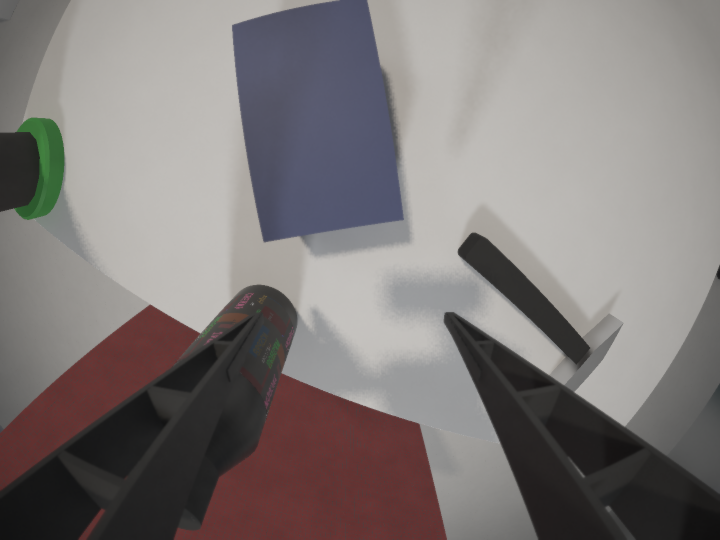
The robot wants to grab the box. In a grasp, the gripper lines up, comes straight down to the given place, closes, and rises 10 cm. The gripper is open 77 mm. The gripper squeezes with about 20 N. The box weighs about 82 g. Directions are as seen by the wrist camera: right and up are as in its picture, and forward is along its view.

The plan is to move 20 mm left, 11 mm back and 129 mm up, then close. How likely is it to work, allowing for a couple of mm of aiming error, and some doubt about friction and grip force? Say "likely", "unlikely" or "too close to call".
likely

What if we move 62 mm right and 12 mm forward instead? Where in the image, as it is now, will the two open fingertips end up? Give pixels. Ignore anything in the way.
(405, 314) and (546, 308)

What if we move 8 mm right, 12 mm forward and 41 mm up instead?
(288, 224) and (454, 225)

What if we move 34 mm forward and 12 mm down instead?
(283, 330) and (426, 329)

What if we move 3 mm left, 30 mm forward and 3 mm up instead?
(274, 303) and (422, 303)

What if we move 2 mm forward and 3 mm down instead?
(265, 323) and (442, 322)

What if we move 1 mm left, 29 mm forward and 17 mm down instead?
(280, 340) and (426, 340)

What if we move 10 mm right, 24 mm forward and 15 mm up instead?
(297, 280) and (451, 280)

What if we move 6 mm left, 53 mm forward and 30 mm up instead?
(281, 253) and (410, 253)
